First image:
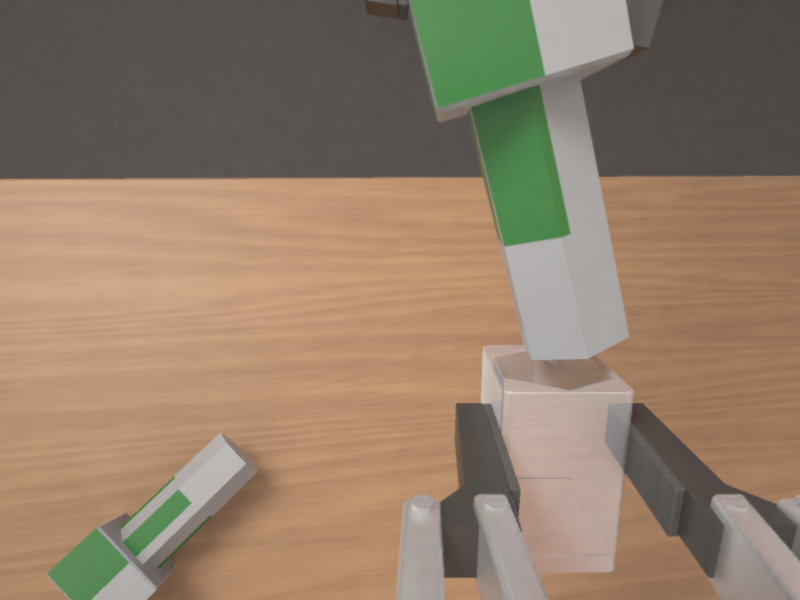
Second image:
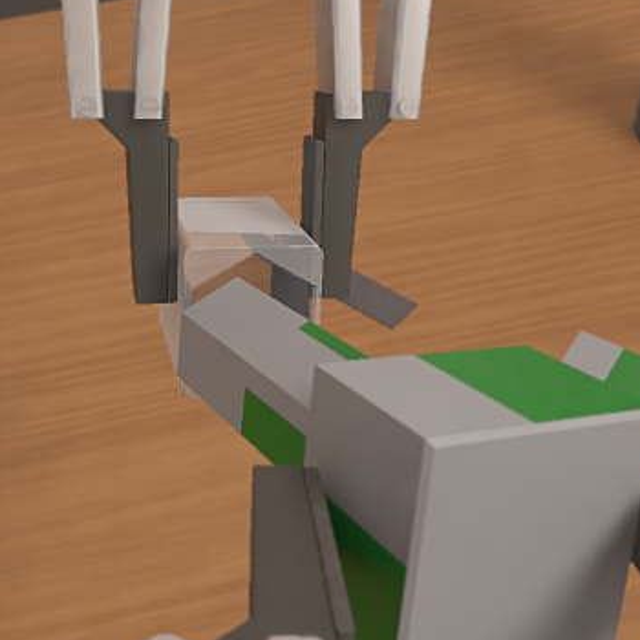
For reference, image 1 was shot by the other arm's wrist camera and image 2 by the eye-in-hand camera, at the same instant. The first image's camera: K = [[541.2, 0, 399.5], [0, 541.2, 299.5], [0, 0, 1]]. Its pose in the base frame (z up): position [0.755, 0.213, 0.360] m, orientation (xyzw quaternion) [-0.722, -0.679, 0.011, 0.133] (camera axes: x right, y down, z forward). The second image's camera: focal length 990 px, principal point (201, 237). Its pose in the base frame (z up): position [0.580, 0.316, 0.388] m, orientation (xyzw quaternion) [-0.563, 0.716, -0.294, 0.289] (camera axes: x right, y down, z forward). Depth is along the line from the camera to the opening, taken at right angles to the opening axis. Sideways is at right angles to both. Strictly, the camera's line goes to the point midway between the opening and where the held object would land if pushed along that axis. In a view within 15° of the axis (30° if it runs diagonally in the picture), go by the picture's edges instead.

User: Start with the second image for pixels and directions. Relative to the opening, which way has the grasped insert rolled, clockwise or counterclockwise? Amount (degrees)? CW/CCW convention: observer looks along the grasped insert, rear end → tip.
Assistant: Clockwise, 4°
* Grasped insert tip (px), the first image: (572, 339)
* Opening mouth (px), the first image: (550, 365)
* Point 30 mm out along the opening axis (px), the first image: (557, 265)
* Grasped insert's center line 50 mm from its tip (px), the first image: (536, 171)
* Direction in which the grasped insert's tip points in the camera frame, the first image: [0.27, 0.93, 0.23]
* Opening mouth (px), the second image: (252, 323)
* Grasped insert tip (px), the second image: (231, 340)
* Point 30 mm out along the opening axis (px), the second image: (279, 370)
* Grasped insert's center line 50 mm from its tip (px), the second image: (344, 424)
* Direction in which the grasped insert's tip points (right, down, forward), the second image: [-0.41, -0.23, 0.88]
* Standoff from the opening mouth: 7.7 mm
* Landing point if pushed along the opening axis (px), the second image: (226, 329)
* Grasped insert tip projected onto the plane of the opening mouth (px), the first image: (570, 364)
